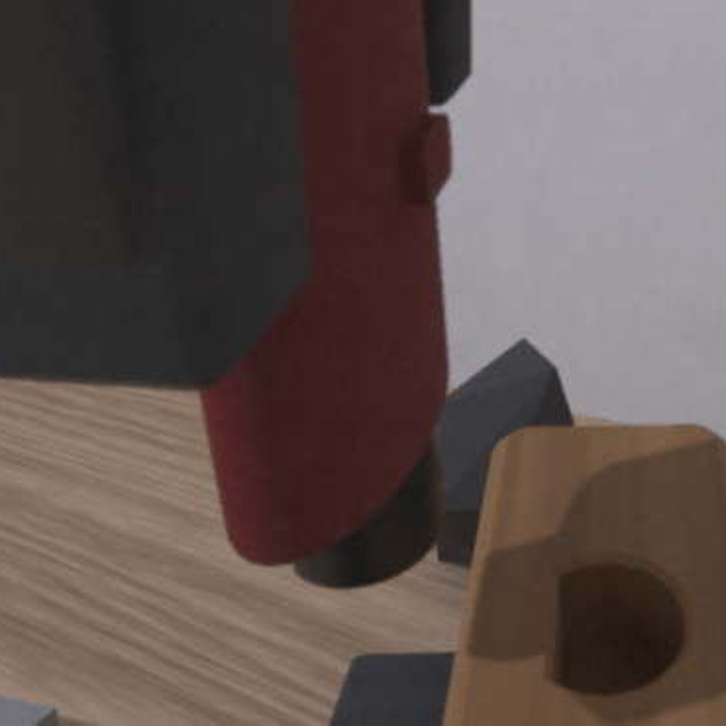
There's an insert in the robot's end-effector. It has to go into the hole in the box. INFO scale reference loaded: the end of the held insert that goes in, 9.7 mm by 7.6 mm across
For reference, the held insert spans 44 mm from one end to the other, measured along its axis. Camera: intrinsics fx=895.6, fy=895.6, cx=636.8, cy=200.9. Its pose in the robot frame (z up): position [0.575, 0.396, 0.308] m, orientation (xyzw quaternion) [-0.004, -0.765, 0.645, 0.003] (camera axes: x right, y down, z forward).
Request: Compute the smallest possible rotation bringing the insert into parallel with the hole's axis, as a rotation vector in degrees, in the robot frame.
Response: [-1, 0, 0]
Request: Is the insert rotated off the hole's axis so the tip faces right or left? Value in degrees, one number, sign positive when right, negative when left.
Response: -1
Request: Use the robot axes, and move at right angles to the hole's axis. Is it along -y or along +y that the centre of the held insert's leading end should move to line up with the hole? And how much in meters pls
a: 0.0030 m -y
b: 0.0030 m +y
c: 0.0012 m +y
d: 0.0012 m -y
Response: d
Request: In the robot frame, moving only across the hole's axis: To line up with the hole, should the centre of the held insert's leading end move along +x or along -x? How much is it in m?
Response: 0.0145 m -x
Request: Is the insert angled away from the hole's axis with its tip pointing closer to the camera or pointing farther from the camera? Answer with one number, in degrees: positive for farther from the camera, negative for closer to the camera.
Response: -1
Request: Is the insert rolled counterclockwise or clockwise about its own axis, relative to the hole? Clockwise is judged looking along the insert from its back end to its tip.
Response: Clockwise
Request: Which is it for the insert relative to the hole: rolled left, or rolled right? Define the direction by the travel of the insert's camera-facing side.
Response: Left
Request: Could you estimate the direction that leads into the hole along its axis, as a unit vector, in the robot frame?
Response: [0.00, -0.22, -0.98]
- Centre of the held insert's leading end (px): (365, 531)
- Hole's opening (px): (605, 617)
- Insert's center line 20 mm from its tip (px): (326, 228)
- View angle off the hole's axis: 43°
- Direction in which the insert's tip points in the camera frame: [-0.01, 0.93, 0.36]
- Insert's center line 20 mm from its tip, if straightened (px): (321, 230)
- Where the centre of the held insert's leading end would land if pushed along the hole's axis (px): (379, 634)
